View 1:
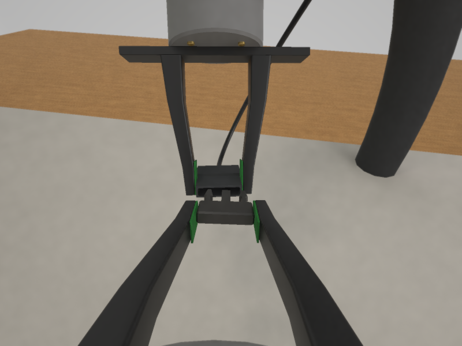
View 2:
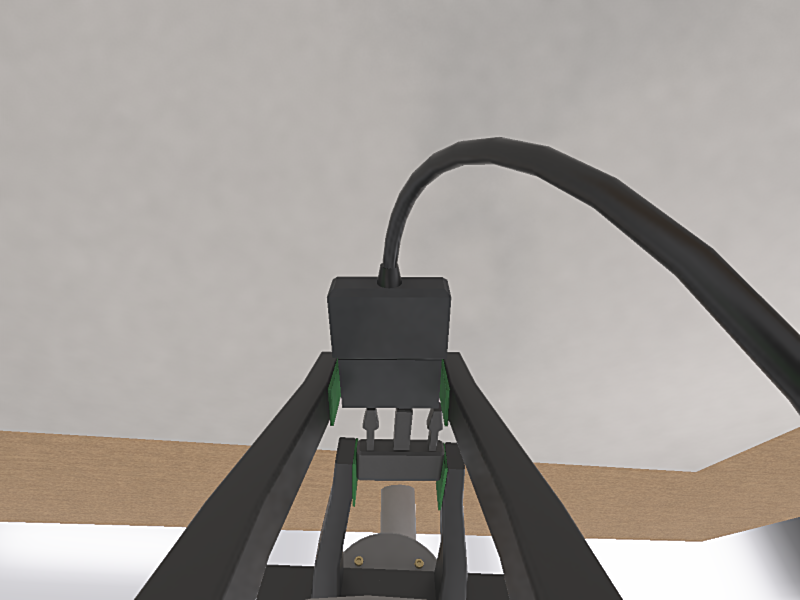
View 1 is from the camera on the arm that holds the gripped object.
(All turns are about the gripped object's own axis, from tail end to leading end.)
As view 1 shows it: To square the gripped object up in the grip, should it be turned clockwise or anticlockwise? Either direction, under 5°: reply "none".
none
